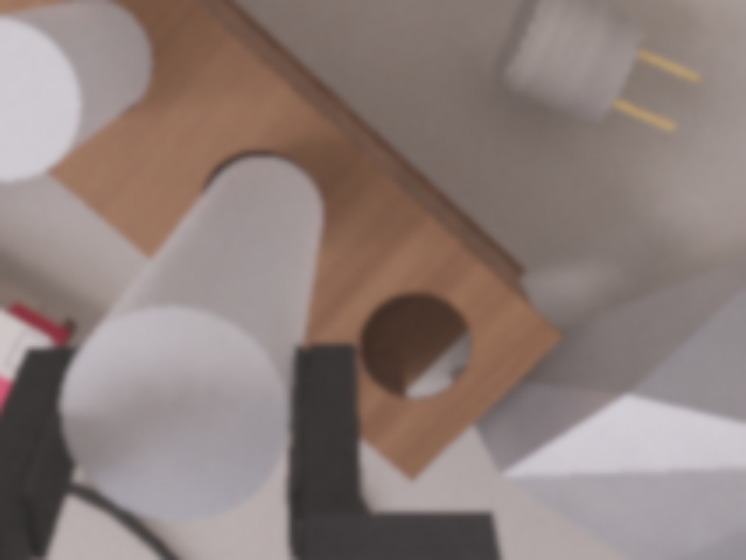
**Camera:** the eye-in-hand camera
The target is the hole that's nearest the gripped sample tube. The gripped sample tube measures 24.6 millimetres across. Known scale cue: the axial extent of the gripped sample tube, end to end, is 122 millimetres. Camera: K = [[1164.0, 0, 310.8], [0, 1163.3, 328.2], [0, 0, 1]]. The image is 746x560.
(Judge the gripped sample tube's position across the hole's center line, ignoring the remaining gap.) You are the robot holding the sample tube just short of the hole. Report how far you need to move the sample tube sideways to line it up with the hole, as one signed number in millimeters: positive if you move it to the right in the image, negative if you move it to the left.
-1.7 mm
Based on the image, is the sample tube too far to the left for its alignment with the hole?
No
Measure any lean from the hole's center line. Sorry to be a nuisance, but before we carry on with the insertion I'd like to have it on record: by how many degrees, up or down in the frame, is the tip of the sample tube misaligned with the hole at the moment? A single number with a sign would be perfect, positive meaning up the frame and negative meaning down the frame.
-2°
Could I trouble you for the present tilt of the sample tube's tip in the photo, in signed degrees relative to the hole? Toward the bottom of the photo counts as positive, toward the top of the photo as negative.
+2°
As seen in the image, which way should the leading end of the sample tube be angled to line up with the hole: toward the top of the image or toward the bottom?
top
